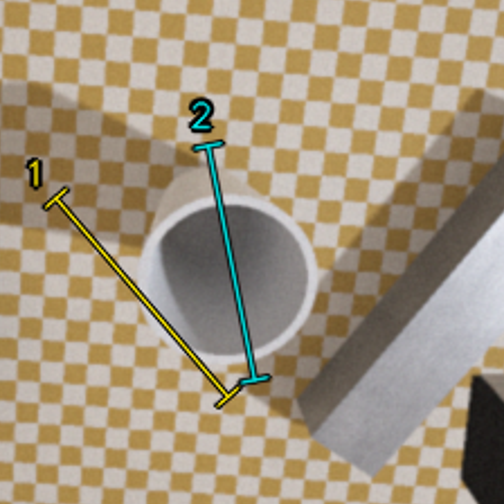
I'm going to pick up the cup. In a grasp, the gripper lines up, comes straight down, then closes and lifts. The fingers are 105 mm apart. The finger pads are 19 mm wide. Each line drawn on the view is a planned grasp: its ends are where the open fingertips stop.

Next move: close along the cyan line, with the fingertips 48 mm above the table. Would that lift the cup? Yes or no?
Yes
